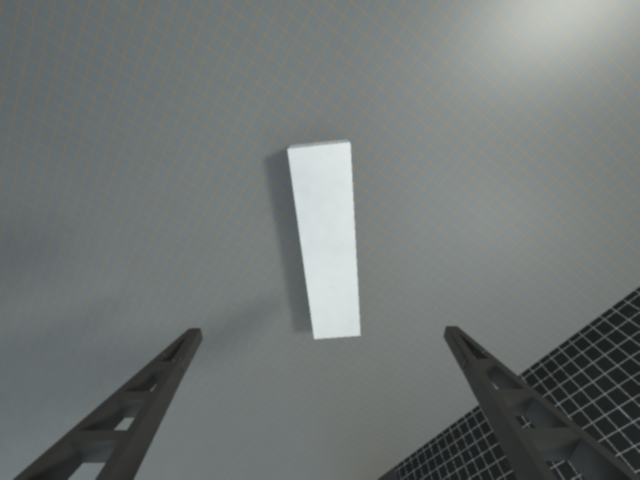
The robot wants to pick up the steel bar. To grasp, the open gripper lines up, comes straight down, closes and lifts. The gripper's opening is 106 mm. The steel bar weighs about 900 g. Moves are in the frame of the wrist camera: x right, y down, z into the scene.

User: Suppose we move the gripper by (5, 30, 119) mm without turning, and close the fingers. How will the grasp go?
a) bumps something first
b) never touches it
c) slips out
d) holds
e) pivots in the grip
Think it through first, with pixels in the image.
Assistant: Open fingertips: (265, 322) and (389, 321)
Their height above the table: 5 mm
Way in: clear.
The fingers overlap it by 16 mm from their tips.
Width at the pads: 37 mm
Once gripped, the pads press on it head-on.
Weight: about 900 g
Center of mass: (329, 249), 73 mm horizontally from the middle of where it's gripped
That's more twist than the pads can resist.
Answer: e
